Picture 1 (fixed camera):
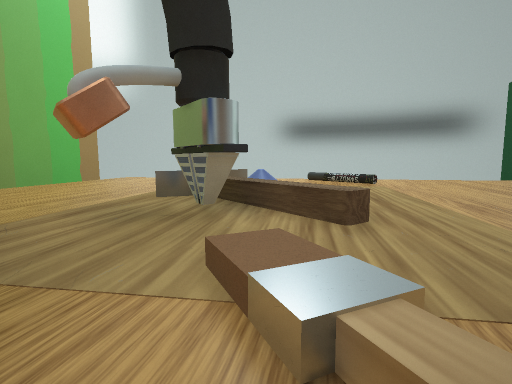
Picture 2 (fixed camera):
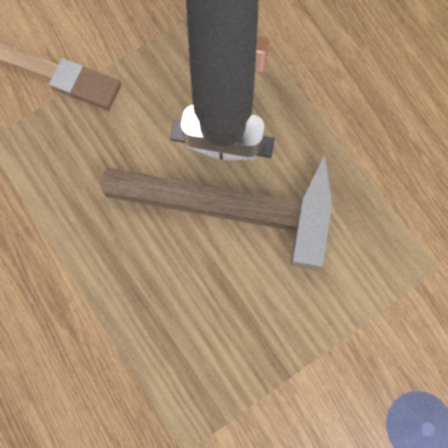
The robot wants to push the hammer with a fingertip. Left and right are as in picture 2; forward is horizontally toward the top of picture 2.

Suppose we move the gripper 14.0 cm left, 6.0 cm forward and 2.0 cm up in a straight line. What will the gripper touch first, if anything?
Nothing
